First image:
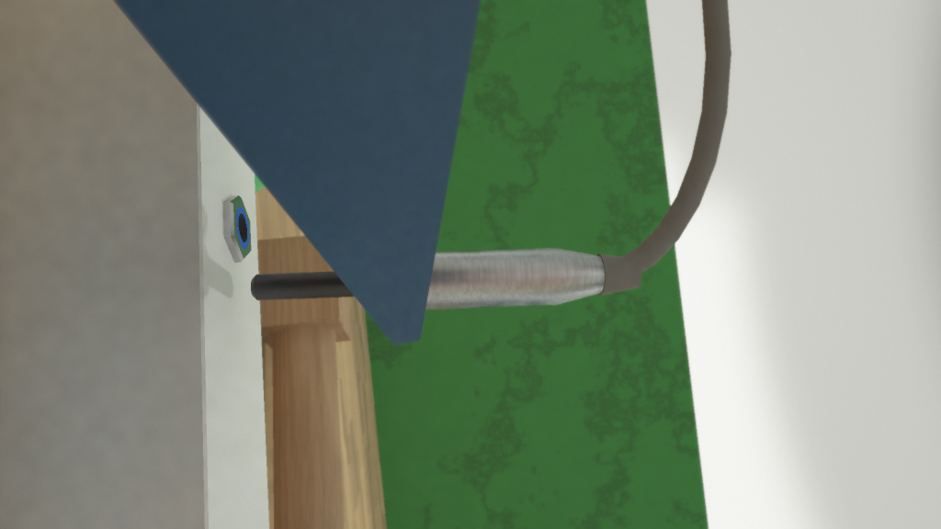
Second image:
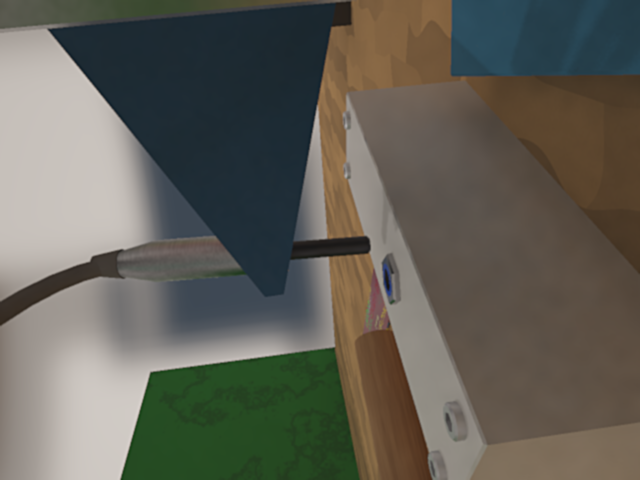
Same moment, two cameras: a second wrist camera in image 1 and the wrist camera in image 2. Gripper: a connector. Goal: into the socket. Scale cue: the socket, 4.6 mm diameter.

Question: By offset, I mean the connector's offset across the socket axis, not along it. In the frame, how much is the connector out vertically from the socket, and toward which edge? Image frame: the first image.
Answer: 9 mm, toward the bottom edge

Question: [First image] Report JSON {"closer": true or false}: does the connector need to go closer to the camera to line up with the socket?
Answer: {"closer": false}

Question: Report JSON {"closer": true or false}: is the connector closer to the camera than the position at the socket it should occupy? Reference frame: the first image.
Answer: {"closer": true}

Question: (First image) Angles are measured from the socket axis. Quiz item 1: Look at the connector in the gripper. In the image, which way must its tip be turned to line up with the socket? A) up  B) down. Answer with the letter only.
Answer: B

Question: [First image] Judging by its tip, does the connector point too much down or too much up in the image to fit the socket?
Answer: up

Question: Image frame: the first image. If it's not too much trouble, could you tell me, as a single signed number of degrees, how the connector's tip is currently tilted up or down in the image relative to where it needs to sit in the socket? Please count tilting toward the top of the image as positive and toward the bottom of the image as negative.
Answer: +4°
